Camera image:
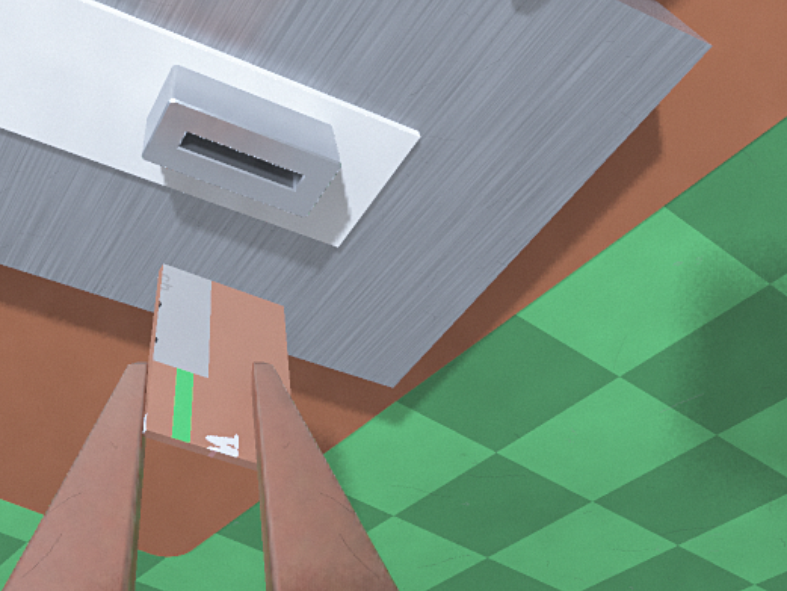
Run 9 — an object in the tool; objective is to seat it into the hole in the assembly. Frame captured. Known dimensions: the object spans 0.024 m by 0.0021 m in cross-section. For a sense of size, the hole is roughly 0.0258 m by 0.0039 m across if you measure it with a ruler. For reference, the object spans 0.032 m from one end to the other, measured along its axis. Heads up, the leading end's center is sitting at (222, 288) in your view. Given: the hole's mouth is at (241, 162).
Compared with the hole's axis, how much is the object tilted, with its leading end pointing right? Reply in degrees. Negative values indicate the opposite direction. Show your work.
Leading end at (222, 288)
30 mm back along its center line: (220, 443)
If it were straight, that would be at (223, 442)
The difference has a component of 3.7 px left
At about 6.86 px/mm, that's 3.7 / 6.86 = 0.5 mm
Its tail end leans asin(0.5 / 30) = 1° that way, so its leading end points right
Answer: 1

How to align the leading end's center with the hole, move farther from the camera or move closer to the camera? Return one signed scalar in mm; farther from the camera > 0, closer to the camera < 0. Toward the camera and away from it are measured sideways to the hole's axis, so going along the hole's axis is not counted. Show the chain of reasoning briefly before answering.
Leading end at (222, 288), hole at (241, 162)
Gap along the axis ≈ 23.8 mm
Pushed straight in, it lands at (221, 202)
Its miss has a component of 40.0 px farther from the camera
Scale that way ≈ 3.84 px/mm
Offset = 40.0 / 3.84 = 10.4 mm
Answer: -10.4

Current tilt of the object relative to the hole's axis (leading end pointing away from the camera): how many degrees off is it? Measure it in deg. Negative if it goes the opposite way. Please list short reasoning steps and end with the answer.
If it were straight, the object would be seen about 47° from end-on
It's seen about 47° from end-on
Its tail end leans 47 - 47 = 0°
Answer: 0

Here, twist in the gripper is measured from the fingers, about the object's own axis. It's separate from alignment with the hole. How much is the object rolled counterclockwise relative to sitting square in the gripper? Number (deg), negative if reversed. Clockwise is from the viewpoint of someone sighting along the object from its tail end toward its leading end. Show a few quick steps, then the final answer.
Across its leading end, its midline runs from (161, 266) to (281, 308)
Square in the fingers, that would run from (156, 286) to (288, 289)
So it's rolled about 25° clockwise
Answer: -25
